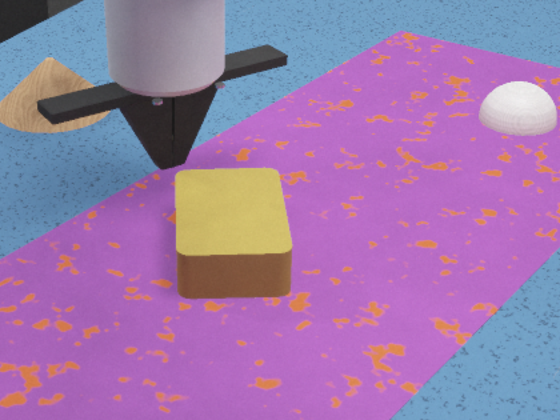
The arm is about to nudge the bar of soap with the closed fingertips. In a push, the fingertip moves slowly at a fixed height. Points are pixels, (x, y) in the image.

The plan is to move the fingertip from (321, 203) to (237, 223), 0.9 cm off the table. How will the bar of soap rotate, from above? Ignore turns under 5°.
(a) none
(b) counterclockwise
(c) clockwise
b
